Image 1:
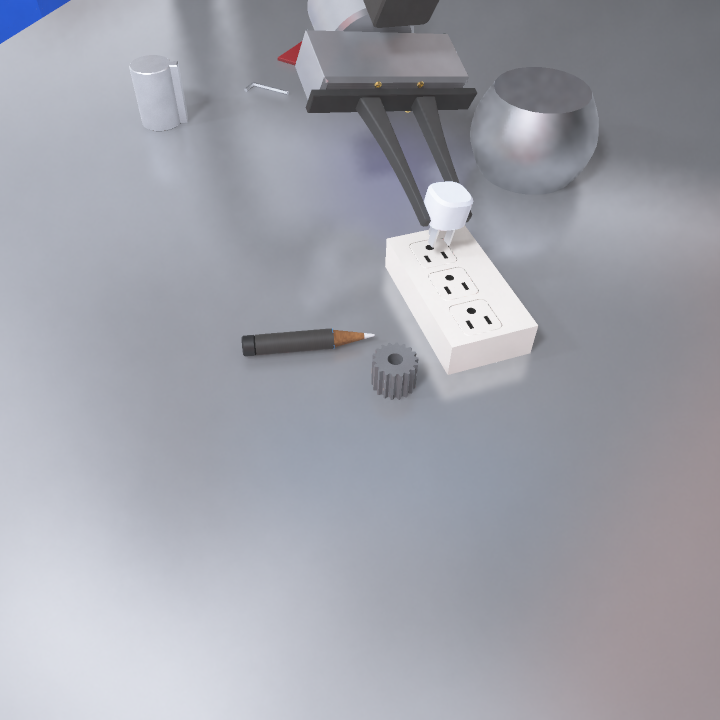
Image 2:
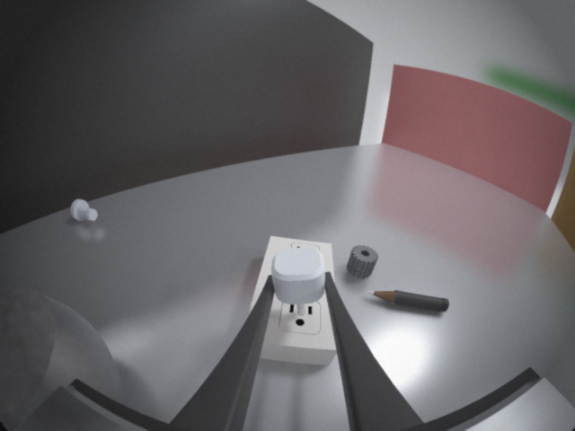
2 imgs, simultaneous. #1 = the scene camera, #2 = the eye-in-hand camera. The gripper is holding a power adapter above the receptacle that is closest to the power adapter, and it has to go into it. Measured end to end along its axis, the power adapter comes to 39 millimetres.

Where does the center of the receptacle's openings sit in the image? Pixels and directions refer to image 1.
x=433, y=252
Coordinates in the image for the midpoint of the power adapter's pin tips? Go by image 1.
x=435, y=239
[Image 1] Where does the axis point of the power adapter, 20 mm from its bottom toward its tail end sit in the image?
x=443, y=215
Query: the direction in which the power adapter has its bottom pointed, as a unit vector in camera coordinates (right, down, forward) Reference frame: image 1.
[-0.20, 0.67, 0.71]
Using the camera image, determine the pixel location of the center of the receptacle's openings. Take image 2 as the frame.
x=300, y=315
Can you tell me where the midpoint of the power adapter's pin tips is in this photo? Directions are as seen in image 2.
x=301, y=306
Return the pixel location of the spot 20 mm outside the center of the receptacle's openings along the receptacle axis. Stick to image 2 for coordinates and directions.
x=304, y=297
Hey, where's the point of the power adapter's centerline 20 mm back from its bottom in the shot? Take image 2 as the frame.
x=299, y=284
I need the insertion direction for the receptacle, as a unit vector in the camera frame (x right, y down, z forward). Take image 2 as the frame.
[-0.09, 0.88, 0.46]
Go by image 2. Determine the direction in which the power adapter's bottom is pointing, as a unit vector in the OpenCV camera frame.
[0.09, 0.91, 0.41]
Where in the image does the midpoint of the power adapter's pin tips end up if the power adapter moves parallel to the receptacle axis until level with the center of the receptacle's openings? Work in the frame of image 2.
x=299, y=315
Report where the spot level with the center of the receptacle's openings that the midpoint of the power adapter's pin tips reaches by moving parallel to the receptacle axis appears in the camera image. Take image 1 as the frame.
x=433, y=251
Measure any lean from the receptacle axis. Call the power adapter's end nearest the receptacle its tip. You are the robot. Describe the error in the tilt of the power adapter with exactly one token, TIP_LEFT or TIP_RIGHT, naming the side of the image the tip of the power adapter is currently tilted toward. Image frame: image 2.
TIP_RIGHT
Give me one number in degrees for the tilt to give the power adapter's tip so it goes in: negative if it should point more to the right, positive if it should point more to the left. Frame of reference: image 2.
+11°
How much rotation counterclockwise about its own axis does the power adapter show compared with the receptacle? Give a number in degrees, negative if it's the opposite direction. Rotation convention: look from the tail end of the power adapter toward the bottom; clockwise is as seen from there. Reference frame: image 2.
+4
